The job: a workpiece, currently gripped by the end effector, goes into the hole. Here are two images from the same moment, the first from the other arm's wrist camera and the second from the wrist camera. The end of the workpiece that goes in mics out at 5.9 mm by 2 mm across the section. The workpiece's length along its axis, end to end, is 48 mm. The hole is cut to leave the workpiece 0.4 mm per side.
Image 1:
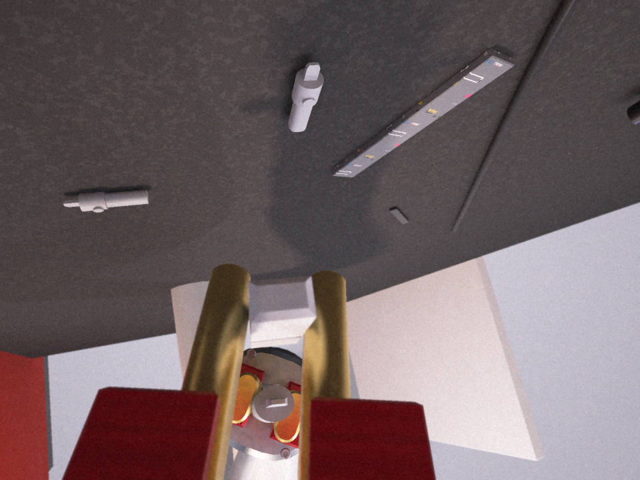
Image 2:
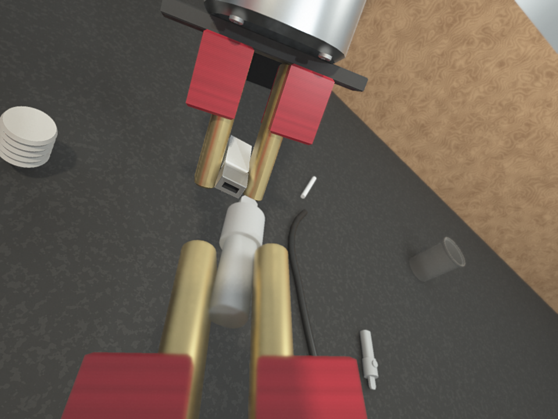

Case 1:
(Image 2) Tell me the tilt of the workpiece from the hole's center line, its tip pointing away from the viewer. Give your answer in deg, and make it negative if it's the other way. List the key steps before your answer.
If it were straight, the workpiece would be seen about 40° from end-on
It's seen about 36° from end-on
Its tail end leans 40 - 36 = 4° toward the viewer, so its tip points away from the viewer
Final answer: 4

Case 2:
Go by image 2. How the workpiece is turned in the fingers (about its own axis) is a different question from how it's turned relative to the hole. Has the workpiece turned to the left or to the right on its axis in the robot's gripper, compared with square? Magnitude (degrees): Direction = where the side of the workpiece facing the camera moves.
right, 25°

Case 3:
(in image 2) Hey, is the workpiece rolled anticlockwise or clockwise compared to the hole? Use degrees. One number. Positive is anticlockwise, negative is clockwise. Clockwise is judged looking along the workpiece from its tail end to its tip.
2

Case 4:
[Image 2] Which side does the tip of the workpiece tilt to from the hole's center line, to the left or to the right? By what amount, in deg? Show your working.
Tip at [249, 199]
30 mm back along its center line: [237, 262]
If it were straight, that would be at [241, 267]
The difference has a component of 5.0 px to the left
At about 3.62 px/mm, that's 5.0 / 3.62 = 1.4 mm
Its tail end leans asin(1.4 / 30) = 3° that way, so its tip points to the right
Final answer: right, 3°

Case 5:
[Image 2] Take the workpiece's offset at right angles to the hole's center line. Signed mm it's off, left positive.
-7.5 mm

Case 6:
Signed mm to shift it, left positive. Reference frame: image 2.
7.5 mm

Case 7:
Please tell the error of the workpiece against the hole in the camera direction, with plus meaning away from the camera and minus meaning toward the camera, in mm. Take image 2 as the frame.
-15.2 mm
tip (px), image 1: [278, 401]
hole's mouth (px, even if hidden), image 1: [272, 330]
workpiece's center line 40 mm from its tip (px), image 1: [265, 407]
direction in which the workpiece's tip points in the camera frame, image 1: [0.21, -0.41, -0.89]
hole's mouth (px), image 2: [230, 187]
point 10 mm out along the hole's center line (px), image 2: [227, 203]
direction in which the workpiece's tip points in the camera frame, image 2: [0.04, -0.61, 0.80]
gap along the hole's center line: 24.1 mm
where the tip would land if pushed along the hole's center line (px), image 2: [253, 160]
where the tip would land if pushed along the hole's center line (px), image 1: [284, 400]
